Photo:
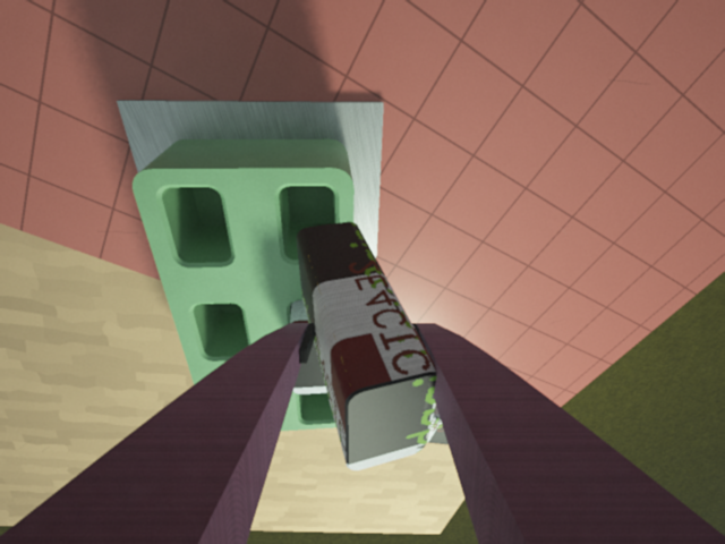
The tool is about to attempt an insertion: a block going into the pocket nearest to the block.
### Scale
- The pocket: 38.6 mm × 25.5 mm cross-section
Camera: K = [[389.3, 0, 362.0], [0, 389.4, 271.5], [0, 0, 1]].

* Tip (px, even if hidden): [329, 264]
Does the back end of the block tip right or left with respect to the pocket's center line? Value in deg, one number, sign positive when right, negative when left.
11.9
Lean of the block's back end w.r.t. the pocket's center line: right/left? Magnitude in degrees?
11.9° right
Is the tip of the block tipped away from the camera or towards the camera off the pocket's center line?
Towards
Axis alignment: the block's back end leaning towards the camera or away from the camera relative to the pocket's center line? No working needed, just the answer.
Away
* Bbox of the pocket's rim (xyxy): [277, 187, 336, 262]
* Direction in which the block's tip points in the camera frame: [-0.28, -0.59, 0.76]
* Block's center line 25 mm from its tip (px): [345, 306]
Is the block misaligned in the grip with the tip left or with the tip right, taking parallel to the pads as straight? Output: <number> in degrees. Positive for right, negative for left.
-16.5
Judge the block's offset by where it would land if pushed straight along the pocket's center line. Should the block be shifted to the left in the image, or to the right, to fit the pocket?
It should be shifted to the left.
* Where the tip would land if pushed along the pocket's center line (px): [328, 223]
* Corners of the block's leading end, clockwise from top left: [296, 229], [357, 220], [356, 293], [304, 303]
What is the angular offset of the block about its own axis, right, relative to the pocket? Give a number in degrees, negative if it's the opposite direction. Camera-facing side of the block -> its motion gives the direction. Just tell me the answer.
-1.2
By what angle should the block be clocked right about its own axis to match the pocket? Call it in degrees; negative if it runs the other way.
1.2
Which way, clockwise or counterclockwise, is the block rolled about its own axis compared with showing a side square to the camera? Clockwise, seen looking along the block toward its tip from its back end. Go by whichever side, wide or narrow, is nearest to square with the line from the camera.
Clockwise
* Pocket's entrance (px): [308, 226]
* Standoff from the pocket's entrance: 36 mm
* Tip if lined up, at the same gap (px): [306, 267]
